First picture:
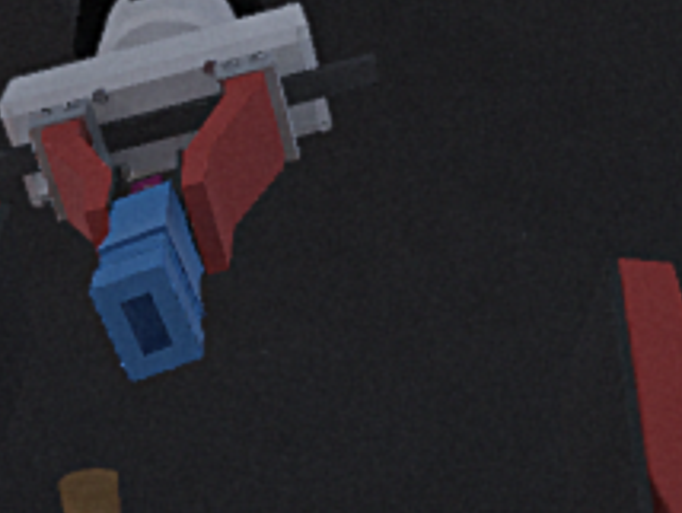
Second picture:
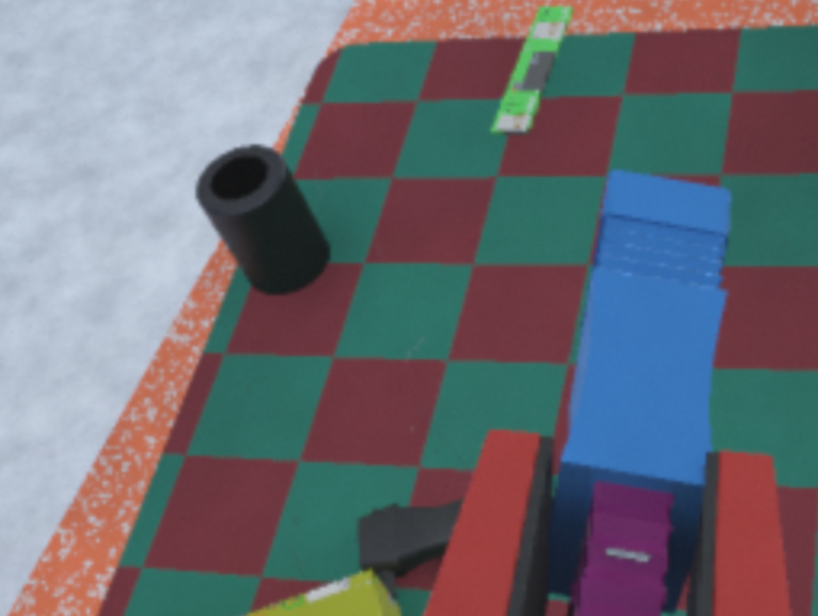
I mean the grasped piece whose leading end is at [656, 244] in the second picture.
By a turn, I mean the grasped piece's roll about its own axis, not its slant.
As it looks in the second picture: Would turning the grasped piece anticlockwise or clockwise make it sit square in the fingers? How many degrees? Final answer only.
6° anticlockwise

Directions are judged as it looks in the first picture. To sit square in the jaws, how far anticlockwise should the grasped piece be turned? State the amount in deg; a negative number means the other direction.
-6
